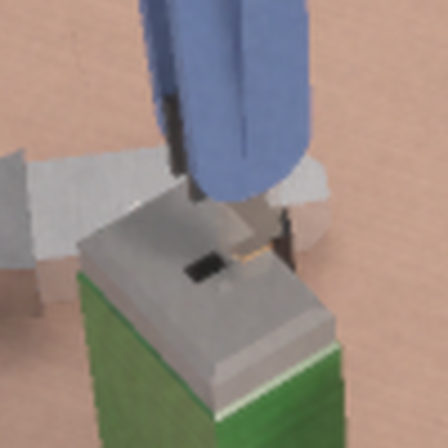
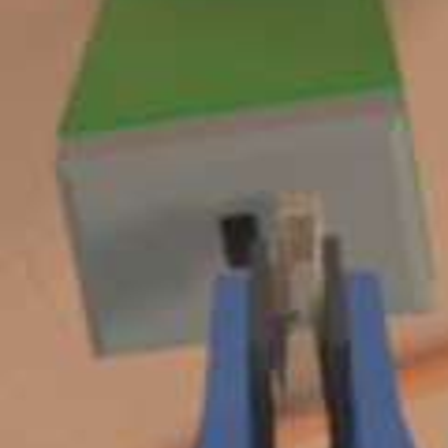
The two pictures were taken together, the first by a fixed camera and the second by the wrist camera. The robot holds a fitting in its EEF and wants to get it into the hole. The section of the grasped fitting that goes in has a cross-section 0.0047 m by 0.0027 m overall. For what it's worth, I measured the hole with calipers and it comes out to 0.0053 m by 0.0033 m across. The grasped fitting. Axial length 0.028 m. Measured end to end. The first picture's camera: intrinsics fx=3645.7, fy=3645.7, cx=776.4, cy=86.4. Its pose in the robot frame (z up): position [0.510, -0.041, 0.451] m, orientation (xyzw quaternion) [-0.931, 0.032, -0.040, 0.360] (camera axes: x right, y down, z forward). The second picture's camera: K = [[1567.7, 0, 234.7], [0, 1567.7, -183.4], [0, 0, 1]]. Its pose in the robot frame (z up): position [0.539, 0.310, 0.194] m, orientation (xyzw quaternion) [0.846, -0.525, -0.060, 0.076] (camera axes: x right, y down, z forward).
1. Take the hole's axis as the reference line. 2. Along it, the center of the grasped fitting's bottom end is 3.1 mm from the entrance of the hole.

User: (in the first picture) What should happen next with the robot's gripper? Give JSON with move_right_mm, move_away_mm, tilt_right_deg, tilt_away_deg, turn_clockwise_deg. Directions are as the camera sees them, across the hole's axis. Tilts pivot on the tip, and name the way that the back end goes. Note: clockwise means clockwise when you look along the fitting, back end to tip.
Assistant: {"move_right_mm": -6.2, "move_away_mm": 3.8, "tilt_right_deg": -2, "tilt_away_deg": -4, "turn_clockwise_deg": -1}
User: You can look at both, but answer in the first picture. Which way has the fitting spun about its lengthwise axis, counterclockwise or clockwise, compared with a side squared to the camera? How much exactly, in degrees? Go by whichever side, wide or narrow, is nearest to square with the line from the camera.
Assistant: Can't tell exactly from this view: somewhere between 20 deg counterclockwise and 60 deg counterclockwise. I'd look again from closer, or from another side.
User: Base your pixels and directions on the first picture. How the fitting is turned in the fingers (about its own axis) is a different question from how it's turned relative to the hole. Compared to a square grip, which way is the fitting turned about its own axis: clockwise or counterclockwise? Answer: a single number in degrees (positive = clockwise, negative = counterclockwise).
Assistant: -6
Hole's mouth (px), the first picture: (205, 267)
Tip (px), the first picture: (251, 269)
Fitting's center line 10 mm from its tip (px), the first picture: (249, 218)
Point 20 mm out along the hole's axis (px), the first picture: (195, 171)
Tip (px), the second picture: (306, 213)
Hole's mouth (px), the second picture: (241, 241)
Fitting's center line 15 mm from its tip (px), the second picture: (301, 286)
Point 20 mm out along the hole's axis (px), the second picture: (237, 357)
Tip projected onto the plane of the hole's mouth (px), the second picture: (305, 198)
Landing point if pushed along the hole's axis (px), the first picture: (252, 284)
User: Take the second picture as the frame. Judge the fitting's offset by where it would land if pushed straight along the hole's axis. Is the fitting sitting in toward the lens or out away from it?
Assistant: in
